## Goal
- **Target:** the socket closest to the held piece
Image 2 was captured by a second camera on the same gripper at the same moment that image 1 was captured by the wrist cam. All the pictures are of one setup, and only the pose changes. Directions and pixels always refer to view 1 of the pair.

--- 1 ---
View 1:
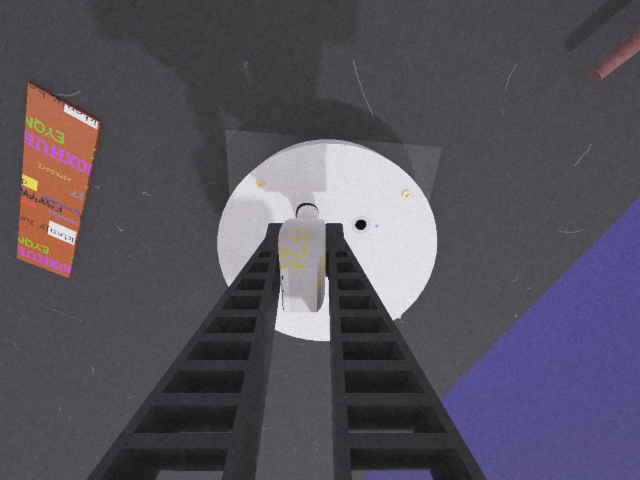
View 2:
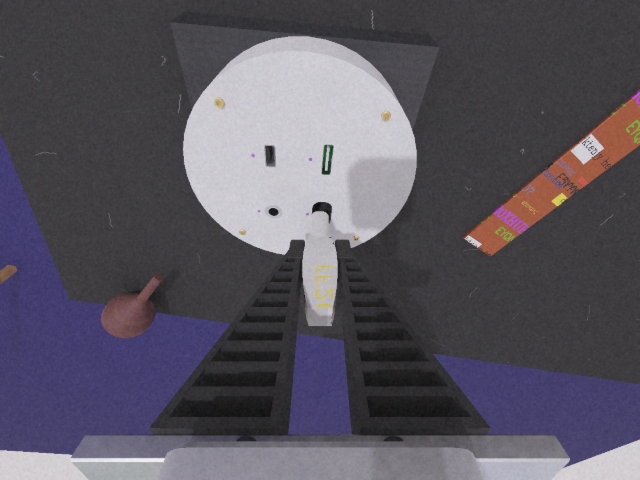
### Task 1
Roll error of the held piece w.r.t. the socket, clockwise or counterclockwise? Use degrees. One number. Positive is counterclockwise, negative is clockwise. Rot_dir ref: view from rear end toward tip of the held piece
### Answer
4

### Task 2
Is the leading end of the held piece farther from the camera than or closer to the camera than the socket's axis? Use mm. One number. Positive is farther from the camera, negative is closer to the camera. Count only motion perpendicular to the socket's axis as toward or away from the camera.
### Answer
-2
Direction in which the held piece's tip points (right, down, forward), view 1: [0.00, -0.40, 0.92]
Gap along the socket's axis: 6 mm

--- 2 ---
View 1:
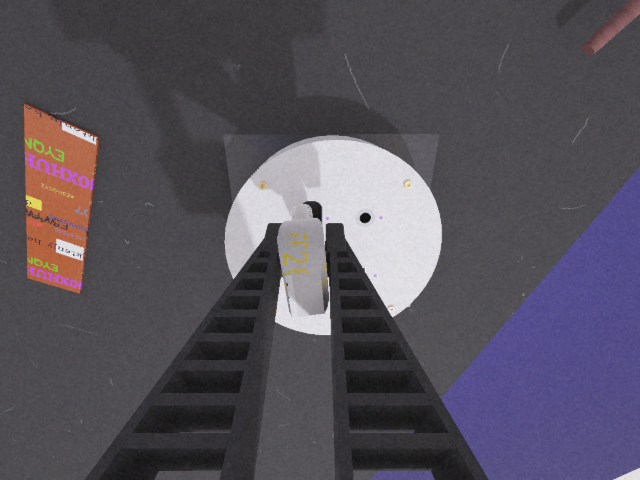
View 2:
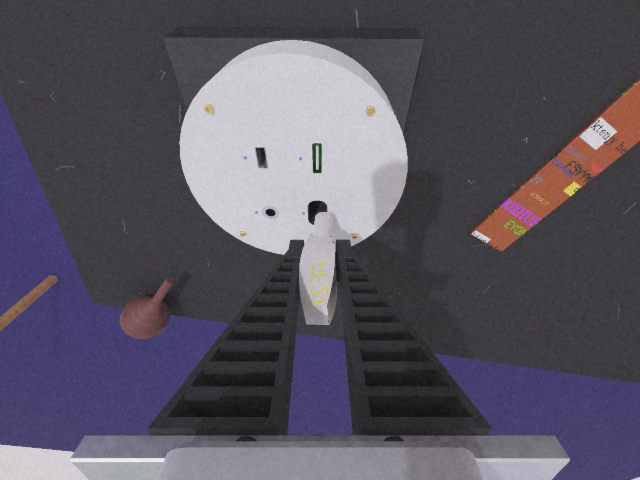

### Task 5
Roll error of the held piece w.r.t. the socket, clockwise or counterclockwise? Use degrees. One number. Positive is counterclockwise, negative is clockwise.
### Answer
5

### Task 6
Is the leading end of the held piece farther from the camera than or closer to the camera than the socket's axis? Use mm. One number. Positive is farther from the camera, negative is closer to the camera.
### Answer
-2
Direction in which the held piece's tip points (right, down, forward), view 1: [-0.07, -0.44, 0.90]
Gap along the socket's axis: 8 mm

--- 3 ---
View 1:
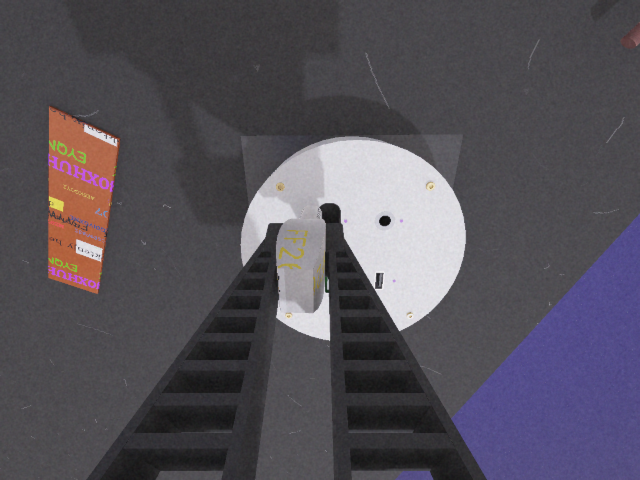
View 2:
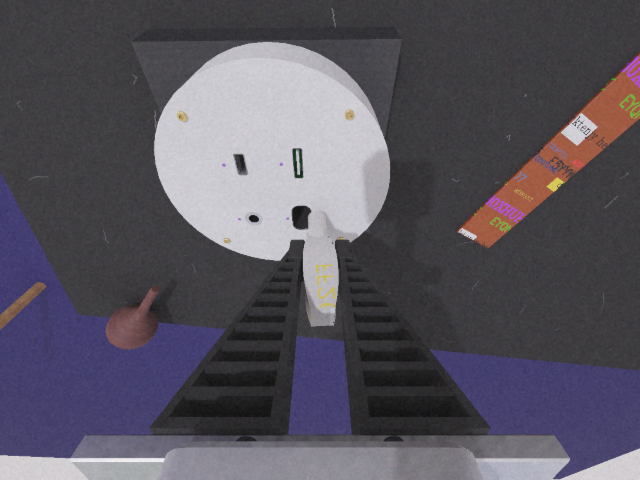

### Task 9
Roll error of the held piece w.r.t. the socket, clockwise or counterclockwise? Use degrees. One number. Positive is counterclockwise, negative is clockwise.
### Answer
0

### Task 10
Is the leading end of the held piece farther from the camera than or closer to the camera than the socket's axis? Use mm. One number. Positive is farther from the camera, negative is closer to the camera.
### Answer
-1
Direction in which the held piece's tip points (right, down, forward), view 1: [0.05, -0.40, 0.91]
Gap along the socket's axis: 3 mm

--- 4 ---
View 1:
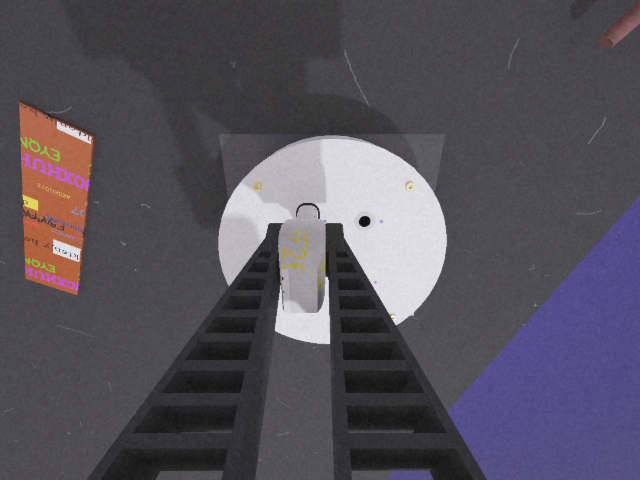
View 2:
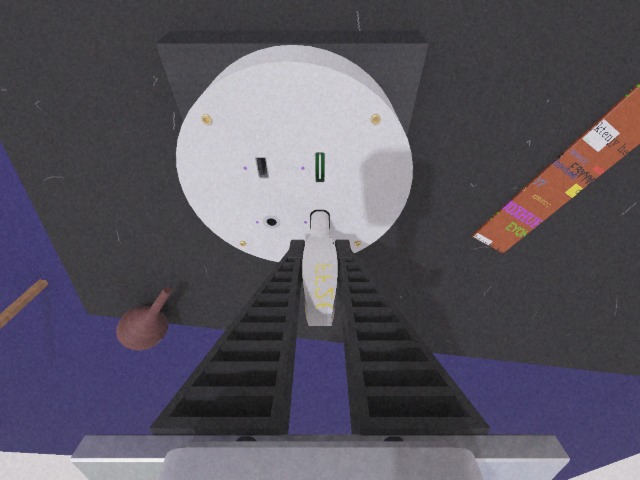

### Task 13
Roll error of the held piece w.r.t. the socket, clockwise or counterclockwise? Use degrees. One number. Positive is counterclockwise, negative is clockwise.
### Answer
0

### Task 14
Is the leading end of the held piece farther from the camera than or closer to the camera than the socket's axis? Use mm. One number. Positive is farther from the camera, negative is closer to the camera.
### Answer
0
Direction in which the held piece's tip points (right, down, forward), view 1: [0.00, -0.41, 0.91]
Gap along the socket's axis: 0 mm

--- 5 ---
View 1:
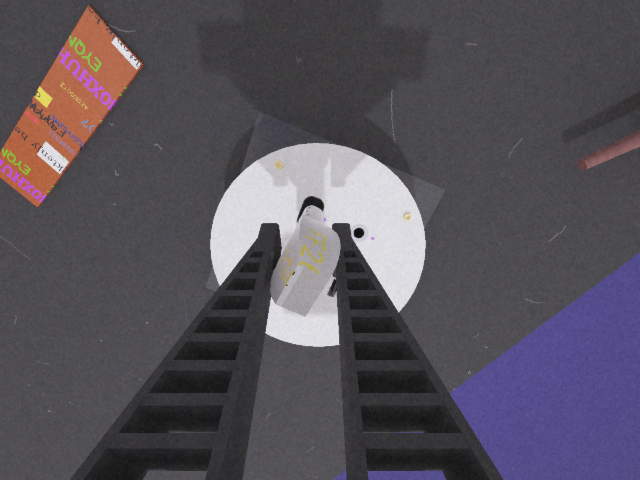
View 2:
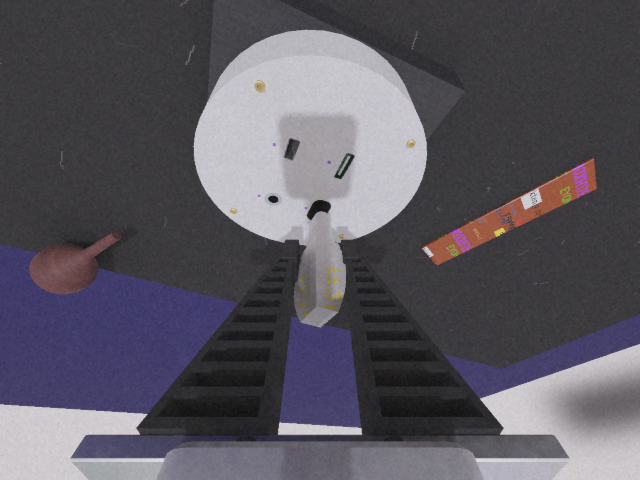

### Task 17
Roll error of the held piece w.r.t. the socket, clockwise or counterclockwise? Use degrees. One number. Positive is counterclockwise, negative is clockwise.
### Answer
-7

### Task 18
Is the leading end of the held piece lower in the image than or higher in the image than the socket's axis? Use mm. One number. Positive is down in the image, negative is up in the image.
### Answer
2
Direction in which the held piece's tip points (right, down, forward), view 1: [0.00, -0.41, 0.91]
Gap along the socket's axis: 12 mm

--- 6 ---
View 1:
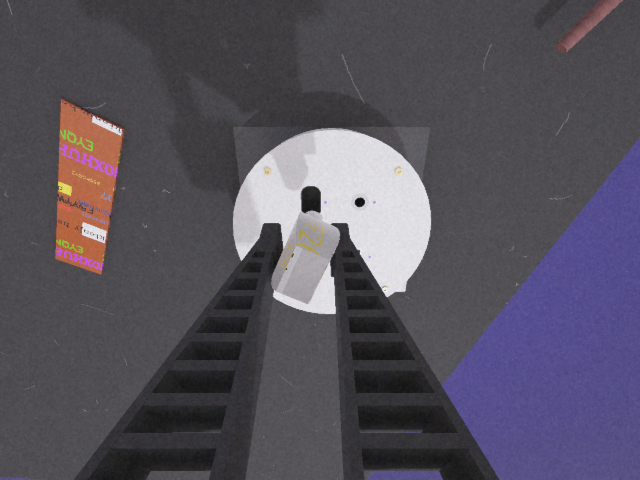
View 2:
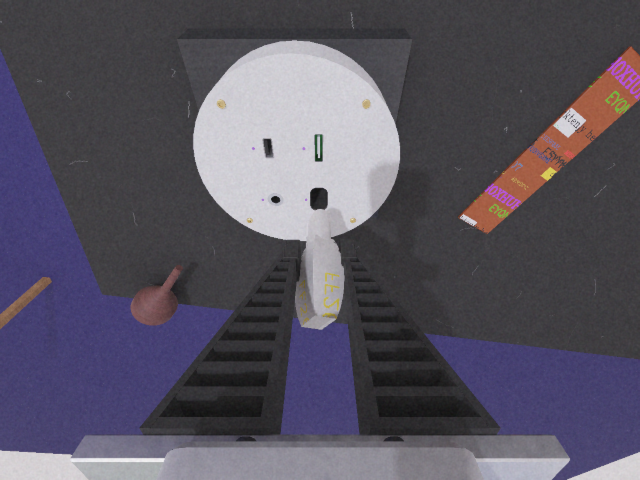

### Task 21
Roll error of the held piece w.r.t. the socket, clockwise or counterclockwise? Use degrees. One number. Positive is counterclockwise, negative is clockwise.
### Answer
-24

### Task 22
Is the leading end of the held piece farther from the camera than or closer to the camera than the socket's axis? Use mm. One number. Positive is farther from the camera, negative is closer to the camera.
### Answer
6
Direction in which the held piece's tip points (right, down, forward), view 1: [0.00, -0.28, 0.96]
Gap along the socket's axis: 28 mm
